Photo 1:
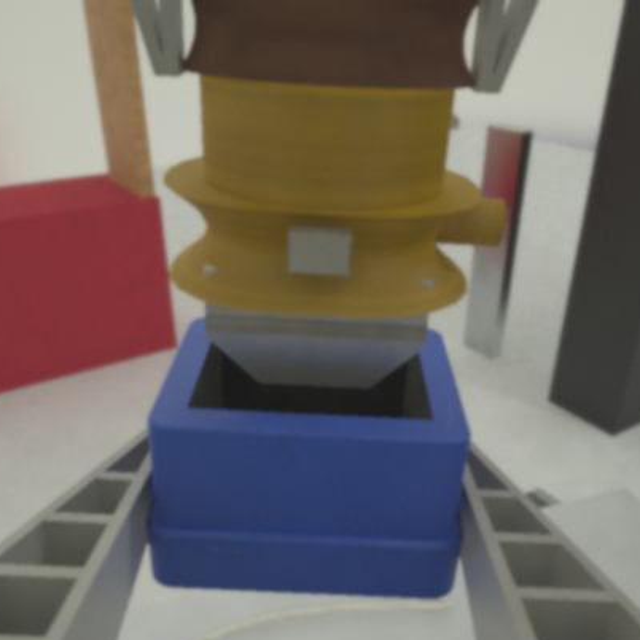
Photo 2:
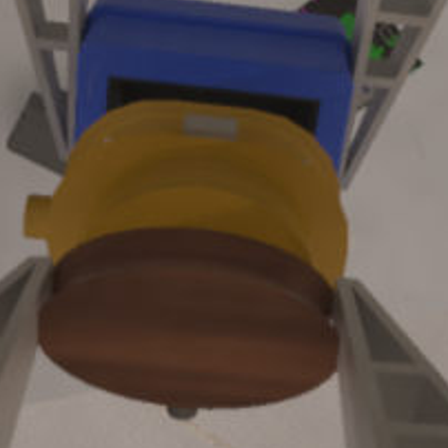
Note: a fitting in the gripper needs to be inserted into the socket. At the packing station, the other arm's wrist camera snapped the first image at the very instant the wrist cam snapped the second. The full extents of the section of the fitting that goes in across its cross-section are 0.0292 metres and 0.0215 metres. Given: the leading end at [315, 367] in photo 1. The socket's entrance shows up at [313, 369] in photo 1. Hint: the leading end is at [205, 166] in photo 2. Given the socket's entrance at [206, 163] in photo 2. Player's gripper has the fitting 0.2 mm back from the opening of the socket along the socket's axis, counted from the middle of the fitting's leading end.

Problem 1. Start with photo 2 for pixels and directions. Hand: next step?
It's lined up and straight, so push it straight in.
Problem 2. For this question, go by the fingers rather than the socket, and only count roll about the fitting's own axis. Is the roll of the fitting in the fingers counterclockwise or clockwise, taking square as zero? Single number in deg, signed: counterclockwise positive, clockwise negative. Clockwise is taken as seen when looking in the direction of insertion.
-2
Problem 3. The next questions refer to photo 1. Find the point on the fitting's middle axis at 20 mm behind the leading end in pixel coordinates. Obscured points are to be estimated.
[321, 239]
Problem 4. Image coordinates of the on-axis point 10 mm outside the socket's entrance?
[316, 308]
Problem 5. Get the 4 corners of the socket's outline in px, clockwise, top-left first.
[220, 331], [410, 340], [425, 416], [195, 404]
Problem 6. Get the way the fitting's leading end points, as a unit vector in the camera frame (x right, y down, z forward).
[-0.05, 0.86, 0.51]
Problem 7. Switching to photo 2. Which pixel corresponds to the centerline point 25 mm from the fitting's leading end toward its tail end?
[198, 238]
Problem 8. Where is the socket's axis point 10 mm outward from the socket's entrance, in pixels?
[204, 189]
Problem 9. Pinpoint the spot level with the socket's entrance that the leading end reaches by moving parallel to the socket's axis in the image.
[205, 166]
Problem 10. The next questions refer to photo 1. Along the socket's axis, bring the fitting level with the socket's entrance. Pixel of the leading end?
[315, 367]
